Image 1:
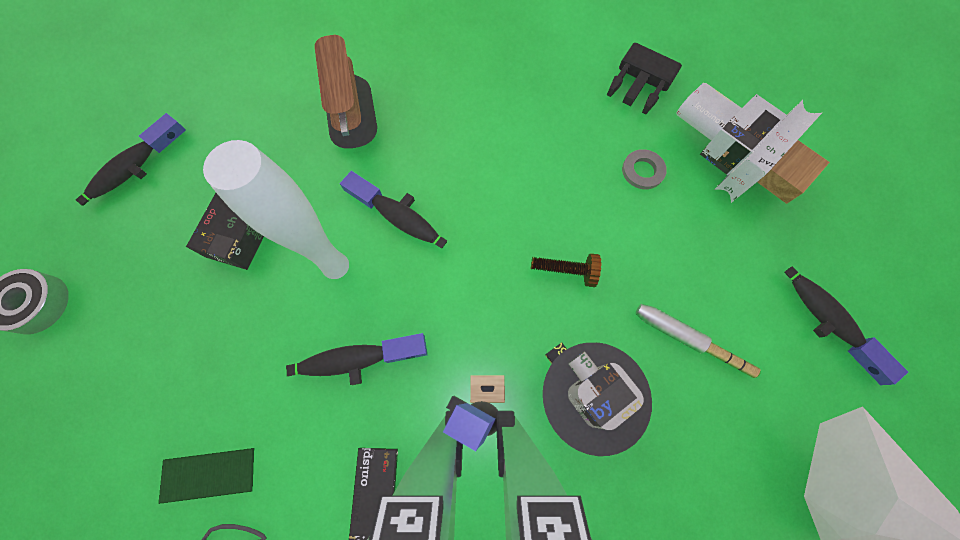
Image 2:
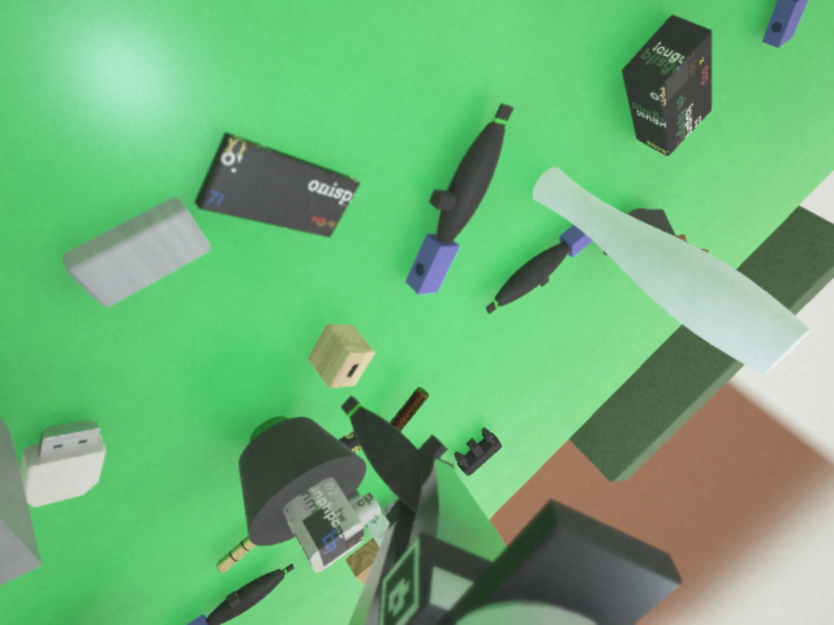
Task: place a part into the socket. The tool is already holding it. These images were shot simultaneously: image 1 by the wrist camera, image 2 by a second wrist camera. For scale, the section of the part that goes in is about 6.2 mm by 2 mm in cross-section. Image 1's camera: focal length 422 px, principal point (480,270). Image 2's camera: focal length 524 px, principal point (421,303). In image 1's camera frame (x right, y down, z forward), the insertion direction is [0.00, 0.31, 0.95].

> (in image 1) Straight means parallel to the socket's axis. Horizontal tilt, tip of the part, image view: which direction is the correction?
Left
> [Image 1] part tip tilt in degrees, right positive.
7
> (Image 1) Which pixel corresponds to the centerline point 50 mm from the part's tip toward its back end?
(476,421)
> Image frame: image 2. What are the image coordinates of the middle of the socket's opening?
(352,370)
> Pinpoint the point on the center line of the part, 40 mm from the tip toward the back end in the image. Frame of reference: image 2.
(417,484)
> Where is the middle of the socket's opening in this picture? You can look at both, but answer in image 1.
(487,388)
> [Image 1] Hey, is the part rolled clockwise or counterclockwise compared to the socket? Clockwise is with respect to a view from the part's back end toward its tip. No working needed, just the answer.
clockwise
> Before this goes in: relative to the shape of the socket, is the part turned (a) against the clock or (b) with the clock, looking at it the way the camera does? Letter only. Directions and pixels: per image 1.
b
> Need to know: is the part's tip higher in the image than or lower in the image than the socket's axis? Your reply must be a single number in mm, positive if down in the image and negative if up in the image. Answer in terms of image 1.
12.1
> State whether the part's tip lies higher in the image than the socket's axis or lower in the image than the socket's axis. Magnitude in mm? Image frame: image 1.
lower, 12.1 mm
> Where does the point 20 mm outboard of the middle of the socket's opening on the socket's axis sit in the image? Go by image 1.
(488,386)
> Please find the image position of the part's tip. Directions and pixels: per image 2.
(346,401)
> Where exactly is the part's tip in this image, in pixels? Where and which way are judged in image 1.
(490,414)
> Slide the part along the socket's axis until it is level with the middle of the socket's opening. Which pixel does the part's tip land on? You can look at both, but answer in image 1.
(489,413)
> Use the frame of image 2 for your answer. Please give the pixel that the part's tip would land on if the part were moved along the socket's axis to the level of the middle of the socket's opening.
(326,374)
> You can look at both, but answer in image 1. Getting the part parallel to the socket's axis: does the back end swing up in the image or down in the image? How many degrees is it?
up, 2°
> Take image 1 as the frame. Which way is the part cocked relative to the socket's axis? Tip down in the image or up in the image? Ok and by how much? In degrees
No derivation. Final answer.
up, 2°
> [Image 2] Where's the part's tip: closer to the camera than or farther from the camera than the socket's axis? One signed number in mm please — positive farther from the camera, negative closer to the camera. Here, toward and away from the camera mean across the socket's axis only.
-8.9
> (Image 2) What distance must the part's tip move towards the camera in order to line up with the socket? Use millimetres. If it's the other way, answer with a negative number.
-8.9
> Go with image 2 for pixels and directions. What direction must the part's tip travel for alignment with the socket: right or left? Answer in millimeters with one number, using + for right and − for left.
8.3
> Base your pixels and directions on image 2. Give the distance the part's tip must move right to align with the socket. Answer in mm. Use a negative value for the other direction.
8.3
